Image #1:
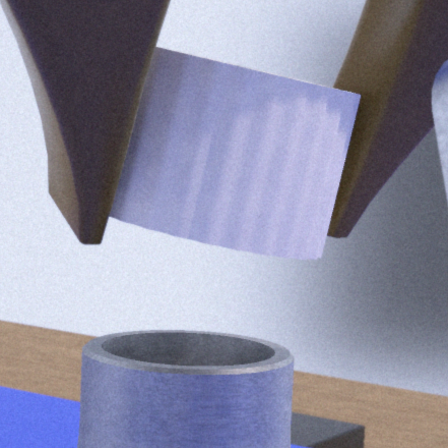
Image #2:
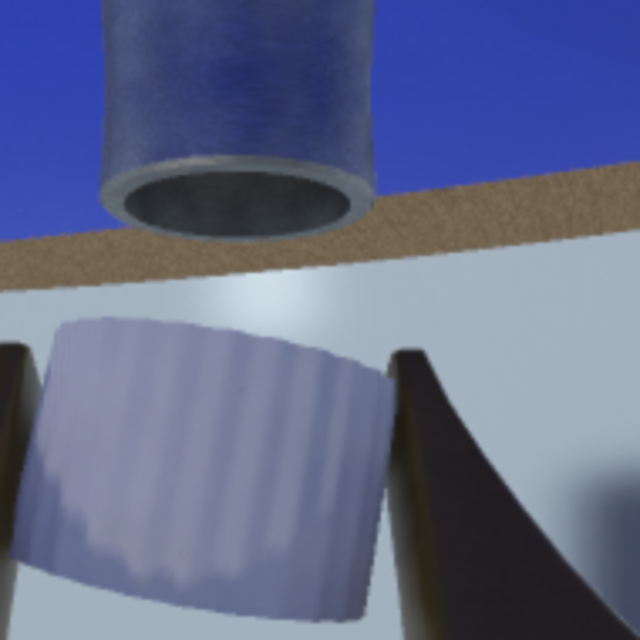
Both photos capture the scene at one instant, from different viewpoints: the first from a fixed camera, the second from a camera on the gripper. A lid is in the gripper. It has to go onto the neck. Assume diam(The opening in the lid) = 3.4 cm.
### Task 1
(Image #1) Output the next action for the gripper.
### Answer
Tilt the lid's tail end 11 deg to the left, pivoting on its leading end. Move the lid 1 mm to the left and 1 mm toward the viewer. Then guide it straight on.
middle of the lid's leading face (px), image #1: [197, 226]
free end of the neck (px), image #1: [188, 348]
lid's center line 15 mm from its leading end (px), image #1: [219, 131]
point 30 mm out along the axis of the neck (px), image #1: [197, 153]
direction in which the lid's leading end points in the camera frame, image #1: [-0.23, 0.97, 0.10]
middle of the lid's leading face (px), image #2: [225, 368]
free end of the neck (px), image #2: [237, 208]
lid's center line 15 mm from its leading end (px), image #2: [201, 498]
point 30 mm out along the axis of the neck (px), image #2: [234, 468]
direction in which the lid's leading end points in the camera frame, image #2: [0.18, -0.89, 0.41]
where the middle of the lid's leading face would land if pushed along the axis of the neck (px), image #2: [227, 211]
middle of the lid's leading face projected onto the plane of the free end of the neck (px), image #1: [192, 346]

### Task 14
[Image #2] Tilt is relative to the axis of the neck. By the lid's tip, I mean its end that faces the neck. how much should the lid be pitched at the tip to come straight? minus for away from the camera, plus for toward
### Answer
+5°

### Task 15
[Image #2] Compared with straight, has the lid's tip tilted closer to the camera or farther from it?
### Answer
Farther from the camera.

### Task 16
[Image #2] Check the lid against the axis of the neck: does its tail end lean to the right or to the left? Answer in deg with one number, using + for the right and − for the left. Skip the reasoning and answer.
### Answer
-9

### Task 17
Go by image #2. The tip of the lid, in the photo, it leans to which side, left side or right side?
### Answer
right
